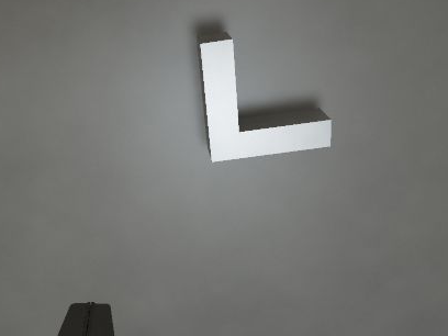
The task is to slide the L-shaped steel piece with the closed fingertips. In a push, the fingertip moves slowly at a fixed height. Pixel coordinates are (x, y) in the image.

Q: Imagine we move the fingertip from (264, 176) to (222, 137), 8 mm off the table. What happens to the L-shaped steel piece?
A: It slides, and turns clockwise by about 15° (seen from above).
